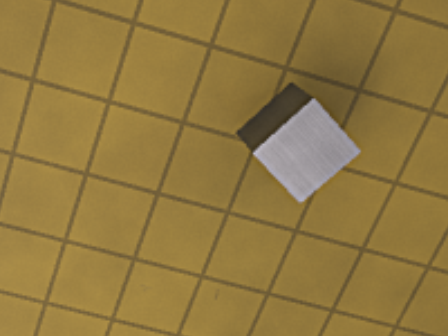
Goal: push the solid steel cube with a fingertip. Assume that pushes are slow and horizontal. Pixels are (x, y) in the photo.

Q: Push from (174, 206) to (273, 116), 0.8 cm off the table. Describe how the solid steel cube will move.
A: It slides, and turns clockwise by about 50° (seen from above).
